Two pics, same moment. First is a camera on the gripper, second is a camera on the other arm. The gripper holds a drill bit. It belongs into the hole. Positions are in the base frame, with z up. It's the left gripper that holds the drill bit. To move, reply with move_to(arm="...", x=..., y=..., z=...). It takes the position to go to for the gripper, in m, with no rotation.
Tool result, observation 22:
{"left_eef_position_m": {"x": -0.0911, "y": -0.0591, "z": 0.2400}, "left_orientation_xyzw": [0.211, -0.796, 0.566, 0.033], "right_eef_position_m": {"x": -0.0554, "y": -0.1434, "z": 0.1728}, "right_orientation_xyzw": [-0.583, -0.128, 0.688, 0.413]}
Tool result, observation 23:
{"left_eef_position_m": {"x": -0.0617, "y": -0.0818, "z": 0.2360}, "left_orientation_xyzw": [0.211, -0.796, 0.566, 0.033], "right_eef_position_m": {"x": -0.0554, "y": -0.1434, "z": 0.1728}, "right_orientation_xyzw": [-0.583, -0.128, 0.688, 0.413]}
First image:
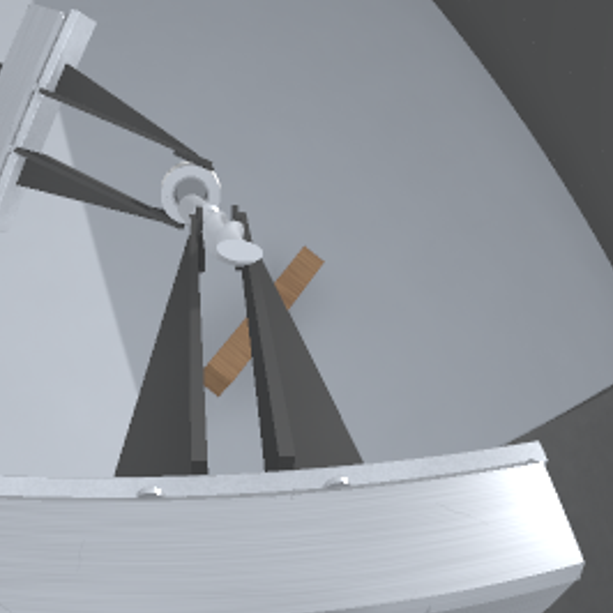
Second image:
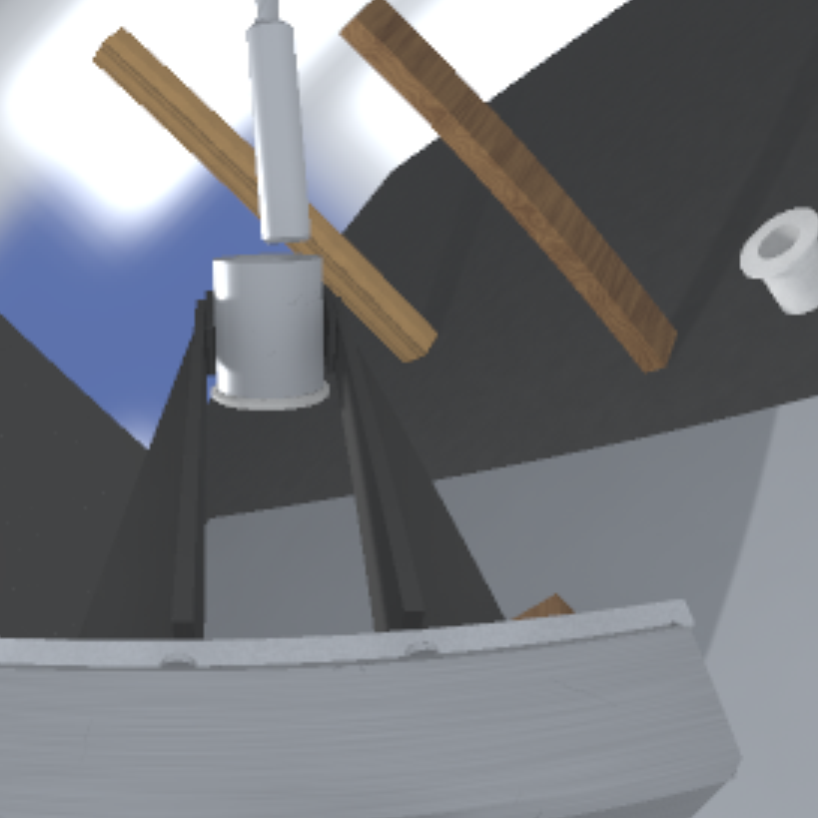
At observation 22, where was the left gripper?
{"x": -0.0911, "y": -0.0591, "z": 0.2400}
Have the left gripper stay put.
move_to(arm="left", x=-0.0617, y=-0.0818, z=0.2360)
